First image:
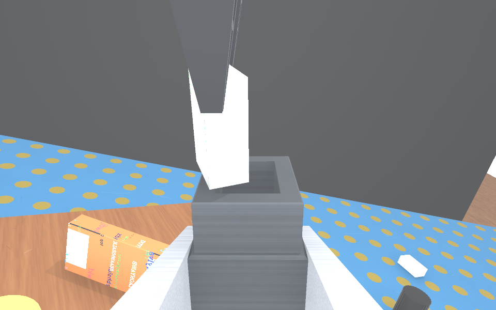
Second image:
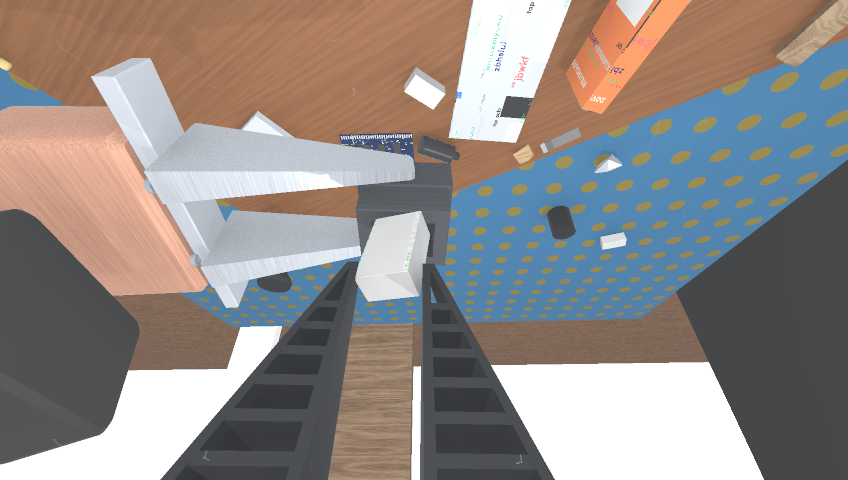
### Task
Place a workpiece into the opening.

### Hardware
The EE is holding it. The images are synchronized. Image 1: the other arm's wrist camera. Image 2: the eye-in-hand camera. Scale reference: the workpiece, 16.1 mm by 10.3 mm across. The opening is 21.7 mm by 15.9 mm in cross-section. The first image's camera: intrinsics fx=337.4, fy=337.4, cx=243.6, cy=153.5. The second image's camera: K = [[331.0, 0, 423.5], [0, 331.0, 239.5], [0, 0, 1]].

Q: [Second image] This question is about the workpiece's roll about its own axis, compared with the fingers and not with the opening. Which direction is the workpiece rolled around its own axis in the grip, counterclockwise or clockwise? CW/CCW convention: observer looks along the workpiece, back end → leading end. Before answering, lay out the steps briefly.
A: Across its leading end, its midline runs from (381, 230) to (425, 222)
Square in the fingers, that would run from (379, 224) to (426, 229)
So it's rolled about 20° counterclockwise
Answer: counterclockwise
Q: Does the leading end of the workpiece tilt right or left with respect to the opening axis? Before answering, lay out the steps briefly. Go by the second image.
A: Leading end at (403, 226)
20 mm back along its center line: (391, 269)
If it were straight, that would be at (400, 269)
The difference has a component of 8.4 px left
At about 3.42 px/mm, that's 8.4 / 3.42 = 2.5 mm
Its back end leans asin(2.5 / 20) = 7° that way, so its leading end points right
Answer: right
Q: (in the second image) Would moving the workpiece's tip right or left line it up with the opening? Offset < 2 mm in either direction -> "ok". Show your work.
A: Leading end at (403, 226), opening at (403, 240)
Gap along the axis ≈ 1.3 mm
Pushed straight in, it lands at (403, 224)
Its miss has a component of 1.2 px left
Scale that way ≈ 2.88 px/mm
Offset = 1.2 / 2.88 = 0.4 mm
Answer: ok
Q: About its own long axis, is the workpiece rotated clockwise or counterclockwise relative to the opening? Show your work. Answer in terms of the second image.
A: Across its leading end, its midline runs from (381, 230) to (425, 222)
Matched to the opening, that would run from (379, 224) to (426, 229)
So it's rolled about 20° counterclockwise
Answer: counterclockwise
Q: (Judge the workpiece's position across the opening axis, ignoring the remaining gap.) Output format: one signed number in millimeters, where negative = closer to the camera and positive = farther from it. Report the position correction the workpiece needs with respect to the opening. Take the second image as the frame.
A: 7.2
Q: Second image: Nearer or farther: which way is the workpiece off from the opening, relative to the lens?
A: Nearer
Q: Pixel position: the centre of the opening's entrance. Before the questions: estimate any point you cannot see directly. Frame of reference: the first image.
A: (247, 175)
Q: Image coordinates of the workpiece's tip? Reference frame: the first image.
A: (221, 171)
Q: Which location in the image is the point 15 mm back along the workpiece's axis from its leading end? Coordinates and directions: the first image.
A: (218, 119)
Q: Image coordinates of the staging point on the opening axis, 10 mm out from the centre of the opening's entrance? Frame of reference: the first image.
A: (247, 140)
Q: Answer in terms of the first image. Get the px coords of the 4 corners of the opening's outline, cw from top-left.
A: (221, 161), (274, 161), (280, 193), (214, 193)
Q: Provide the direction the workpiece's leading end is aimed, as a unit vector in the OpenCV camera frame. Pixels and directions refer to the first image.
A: [0.02, 0.89, 0.45]
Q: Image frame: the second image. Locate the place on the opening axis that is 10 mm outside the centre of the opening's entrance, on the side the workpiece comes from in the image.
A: (402, 260)
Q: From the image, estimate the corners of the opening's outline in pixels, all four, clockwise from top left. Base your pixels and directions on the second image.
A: (371, 221), (435, 223), (432, 257), (374, 255)
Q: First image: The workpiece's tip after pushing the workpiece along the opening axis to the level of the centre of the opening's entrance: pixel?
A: (221, 175)
